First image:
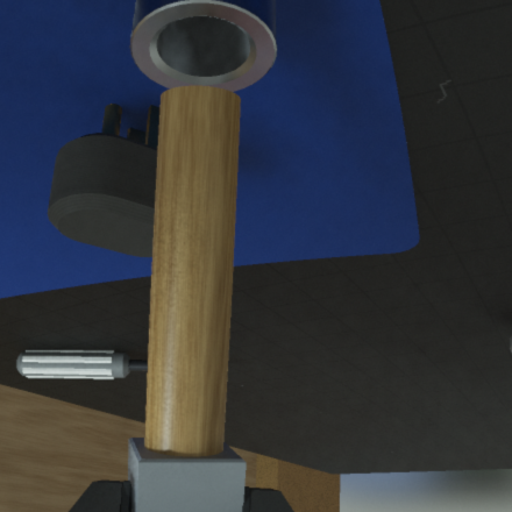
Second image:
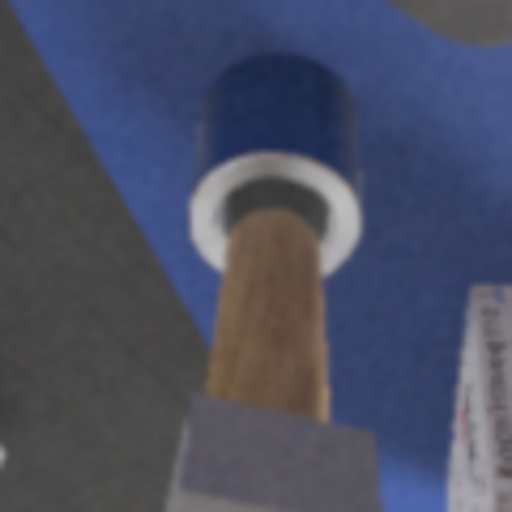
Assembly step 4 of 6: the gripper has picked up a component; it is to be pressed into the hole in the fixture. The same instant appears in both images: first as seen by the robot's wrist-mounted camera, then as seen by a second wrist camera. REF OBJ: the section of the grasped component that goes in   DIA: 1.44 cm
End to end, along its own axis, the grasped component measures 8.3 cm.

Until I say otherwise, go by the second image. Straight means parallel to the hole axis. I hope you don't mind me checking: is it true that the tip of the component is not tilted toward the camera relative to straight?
Yes

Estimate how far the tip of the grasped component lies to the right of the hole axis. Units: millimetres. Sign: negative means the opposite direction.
0.0

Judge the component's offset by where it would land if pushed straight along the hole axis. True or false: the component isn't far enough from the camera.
True
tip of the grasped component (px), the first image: x=200, y=98
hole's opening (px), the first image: x=203, y=52
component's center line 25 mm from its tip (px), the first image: x=194, y=230
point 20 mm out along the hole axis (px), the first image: x=198, y=135
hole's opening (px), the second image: x=274, y=226
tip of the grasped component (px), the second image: x=273, y=254
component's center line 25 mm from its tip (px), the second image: x=270, y=325
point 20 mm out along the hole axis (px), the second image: x=270, y=316
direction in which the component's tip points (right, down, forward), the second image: [0.03, -0.53, 0.85]
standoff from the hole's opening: 9.5 mm
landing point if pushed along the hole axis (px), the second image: x=275, y=213
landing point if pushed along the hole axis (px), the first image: x=202, y=61
